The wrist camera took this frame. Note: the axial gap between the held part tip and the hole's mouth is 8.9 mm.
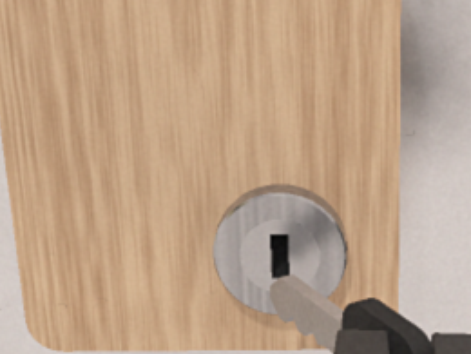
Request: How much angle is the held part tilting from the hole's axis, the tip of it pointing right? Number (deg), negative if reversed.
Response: -34.1

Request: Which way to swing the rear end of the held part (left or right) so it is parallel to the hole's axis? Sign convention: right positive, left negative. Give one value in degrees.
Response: -34.1

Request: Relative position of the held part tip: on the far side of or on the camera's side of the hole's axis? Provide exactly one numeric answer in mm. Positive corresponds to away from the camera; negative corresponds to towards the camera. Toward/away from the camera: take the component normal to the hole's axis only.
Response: 1.9

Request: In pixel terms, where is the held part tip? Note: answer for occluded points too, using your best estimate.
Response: (276, 289)

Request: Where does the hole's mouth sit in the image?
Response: (279, 256)

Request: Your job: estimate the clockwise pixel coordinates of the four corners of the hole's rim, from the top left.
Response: (269, 234), (288, 234), (289, 278), (271, 278)

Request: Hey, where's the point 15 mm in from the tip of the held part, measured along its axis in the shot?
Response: (326, 327)

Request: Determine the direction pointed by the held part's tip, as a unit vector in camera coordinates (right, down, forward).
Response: [-0.57, -0.34, 0.75]

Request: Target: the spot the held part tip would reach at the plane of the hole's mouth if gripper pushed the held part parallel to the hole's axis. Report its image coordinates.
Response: (280, 266)
